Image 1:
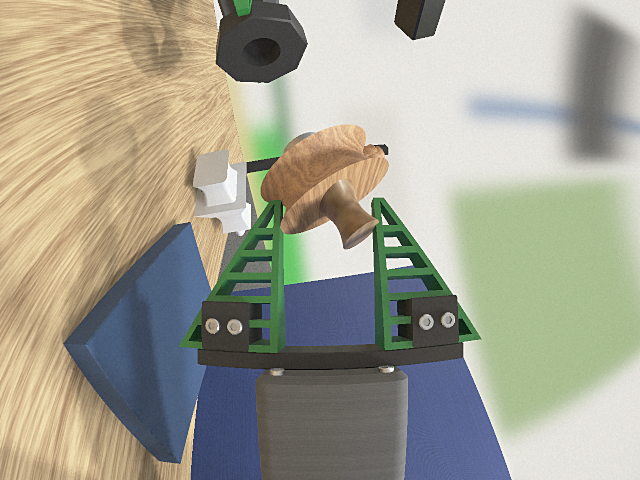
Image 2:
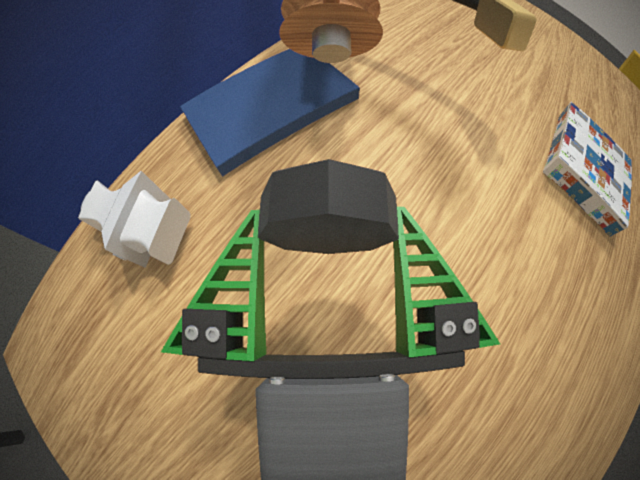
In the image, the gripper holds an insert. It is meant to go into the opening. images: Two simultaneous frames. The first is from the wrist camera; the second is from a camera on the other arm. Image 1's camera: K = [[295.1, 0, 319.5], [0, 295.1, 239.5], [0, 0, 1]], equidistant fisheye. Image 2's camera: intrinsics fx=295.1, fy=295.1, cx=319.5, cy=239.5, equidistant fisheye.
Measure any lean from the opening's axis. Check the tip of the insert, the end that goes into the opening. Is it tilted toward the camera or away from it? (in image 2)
Away from it
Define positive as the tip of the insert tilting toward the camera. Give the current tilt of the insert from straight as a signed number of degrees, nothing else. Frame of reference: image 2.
-19
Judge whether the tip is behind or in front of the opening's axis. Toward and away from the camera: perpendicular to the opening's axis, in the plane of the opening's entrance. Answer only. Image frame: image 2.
In front
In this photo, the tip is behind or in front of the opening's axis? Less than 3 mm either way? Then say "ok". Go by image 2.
In front
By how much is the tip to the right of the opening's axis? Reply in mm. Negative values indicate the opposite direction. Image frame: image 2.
1
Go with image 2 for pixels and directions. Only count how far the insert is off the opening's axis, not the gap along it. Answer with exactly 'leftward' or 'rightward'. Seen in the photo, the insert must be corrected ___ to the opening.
leftward
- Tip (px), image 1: (301, 146)
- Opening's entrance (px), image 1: (261, 52)
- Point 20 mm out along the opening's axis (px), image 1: (264, 75)
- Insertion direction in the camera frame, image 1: [-0.20, -0.95, 0.23]
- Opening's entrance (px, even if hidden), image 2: (330, 192)
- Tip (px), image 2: (331, 54)
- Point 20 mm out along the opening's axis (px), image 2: (330, 148)
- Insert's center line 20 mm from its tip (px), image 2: (331, 22)
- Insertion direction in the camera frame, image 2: [-0.01, 0.96, -0.26]
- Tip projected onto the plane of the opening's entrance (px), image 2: (332, 179)
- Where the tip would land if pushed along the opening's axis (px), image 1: (280, 47)
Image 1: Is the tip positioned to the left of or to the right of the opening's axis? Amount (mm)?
11 mm right
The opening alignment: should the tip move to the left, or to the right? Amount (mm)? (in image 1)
11 mm left
